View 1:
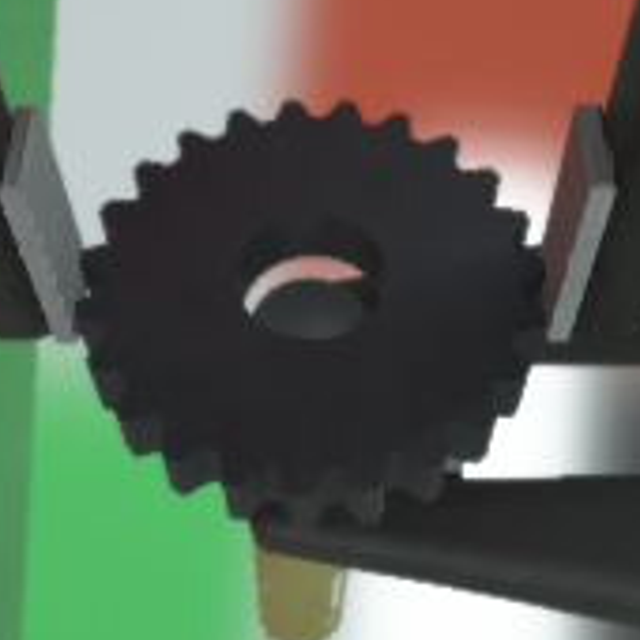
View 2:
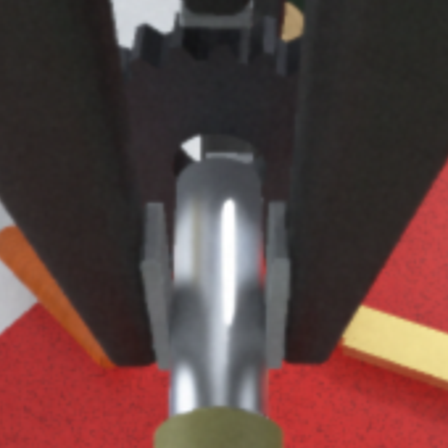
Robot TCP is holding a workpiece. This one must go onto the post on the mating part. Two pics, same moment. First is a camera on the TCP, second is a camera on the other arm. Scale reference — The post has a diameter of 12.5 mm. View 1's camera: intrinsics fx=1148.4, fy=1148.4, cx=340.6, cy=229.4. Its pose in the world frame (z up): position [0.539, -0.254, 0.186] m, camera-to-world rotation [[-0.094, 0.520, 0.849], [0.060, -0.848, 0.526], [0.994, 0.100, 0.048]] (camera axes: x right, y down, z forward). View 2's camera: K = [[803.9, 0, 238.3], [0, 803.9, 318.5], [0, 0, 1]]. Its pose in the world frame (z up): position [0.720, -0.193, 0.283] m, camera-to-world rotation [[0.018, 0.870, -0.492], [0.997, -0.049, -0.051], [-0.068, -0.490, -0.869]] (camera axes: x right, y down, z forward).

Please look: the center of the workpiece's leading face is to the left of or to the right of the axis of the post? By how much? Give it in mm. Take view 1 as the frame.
0.3 mm right

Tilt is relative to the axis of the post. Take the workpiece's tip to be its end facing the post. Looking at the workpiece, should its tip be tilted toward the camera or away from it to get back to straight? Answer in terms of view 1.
away

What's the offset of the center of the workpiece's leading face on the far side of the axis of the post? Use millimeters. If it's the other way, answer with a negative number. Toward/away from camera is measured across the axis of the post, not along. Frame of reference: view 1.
0.1

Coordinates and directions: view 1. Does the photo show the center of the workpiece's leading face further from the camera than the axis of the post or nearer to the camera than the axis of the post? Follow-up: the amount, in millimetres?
0.1 mm further

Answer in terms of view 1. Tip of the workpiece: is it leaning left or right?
Right.
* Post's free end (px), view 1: (309, 330)
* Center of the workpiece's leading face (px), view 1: (313, 315)
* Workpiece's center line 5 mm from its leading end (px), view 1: (312, 288)
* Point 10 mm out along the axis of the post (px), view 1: (311, 283)
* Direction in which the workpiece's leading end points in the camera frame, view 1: [0.00, 0.58, 0.81]
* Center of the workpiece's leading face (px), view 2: (219, 169)
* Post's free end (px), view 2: (218, 186)
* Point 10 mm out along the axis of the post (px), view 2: (218, 138)
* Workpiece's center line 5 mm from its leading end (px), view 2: (221, 146)
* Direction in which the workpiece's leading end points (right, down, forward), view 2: [-0.05, 0.82, -0.57]
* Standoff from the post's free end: 3.2 mm
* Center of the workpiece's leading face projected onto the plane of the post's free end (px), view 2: (219, 185)
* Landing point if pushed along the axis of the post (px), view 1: (312, 329)

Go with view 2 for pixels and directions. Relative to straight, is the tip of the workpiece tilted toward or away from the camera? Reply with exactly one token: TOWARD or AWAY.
TOWARD

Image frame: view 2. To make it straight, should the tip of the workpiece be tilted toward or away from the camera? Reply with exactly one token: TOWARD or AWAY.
AWAY

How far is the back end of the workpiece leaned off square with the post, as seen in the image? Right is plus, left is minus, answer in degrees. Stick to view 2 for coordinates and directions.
3.9°

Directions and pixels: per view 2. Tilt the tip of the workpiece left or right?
Right
